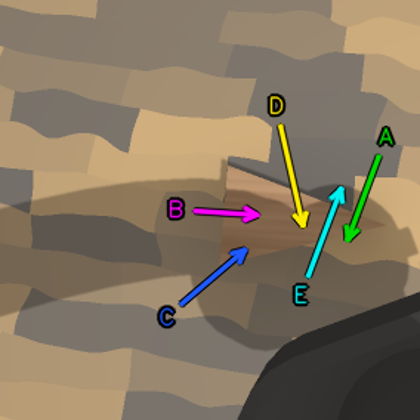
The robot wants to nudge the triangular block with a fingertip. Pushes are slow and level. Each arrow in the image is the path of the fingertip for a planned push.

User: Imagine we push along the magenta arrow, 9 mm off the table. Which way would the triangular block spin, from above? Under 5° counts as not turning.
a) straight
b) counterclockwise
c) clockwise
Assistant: a
